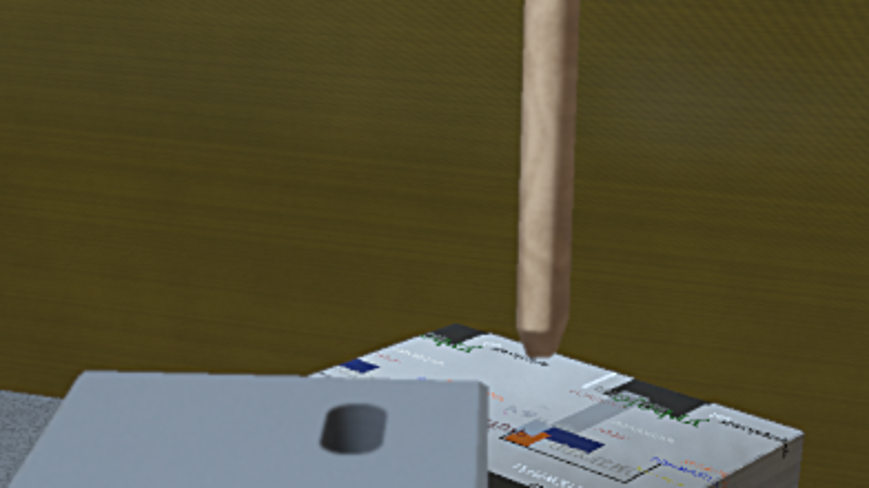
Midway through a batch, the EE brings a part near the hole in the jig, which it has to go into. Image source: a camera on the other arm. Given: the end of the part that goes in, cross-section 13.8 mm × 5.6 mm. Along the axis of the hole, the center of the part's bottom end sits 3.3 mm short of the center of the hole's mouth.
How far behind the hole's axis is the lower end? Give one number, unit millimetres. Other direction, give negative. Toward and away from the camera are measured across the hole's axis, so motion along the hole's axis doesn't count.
+18
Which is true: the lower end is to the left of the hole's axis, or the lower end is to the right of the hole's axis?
Right
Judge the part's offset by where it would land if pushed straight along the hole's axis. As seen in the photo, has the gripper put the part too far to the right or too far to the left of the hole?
It has put it too far to the right.
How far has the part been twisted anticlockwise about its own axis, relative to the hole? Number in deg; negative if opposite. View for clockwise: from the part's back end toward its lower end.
-10
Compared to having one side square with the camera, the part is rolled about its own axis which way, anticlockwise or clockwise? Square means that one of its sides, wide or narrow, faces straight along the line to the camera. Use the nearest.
Clockwise
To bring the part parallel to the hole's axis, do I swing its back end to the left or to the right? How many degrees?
0 degrees
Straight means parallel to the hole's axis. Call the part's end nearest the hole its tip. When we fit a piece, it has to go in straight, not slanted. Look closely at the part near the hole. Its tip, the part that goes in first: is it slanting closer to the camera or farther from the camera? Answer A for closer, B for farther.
A
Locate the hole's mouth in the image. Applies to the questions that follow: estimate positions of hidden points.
(354,428)
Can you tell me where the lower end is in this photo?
(542,352)
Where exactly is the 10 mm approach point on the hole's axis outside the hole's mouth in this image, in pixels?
(353,349)
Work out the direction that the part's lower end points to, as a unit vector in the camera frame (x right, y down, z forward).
[-0.02, 0.96, 0.28]
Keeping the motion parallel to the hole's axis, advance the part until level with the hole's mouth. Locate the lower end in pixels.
(541,376)
